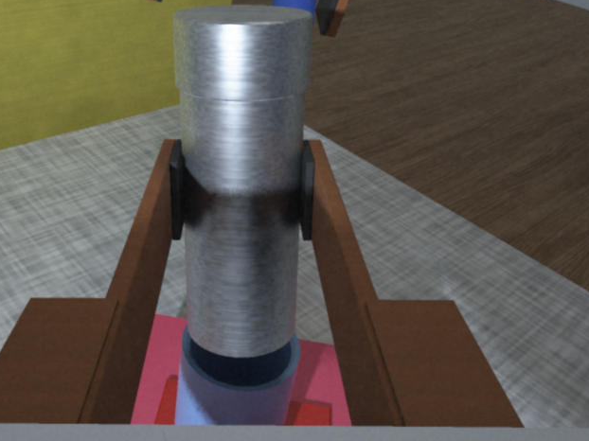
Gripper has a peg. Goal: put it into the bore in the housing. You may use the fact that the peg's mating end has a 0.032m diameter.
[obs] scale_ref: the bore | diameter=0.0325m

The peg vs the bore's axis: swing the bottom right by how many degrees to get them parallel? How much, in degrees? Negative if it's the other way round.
-7.2
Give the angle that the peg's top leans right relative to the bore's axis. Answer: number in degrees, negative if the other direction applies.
-7.2
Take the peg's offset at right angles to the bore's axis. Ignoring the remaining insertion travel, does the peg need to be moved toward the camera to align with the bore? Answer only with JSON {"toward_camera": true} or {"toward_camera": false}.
{"toward_camera": false}
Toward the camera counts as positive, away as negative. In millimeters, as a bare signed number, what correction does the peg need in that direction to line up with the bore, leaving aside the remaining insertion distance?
-6.5
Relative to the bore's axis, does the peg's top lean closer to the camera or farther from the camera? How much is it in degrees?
Farther, 9.9°
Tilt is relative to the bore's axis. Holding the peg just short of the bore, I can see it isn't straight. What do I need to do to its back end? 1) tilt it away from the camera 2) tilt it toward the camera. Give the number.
2
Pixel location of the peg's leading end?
(241, 323)
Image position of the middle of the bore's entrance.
(241, 342)
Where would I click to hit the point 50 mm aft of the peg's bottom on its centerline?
(242, 165)
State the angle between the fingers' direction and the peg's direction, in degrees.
90.0°
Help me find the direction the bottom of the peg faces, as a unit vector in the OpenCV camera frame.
[0.00, 0.93, 0.37]
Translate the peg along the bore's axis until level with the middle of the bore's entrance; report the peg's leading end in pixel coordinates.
(236, 358)
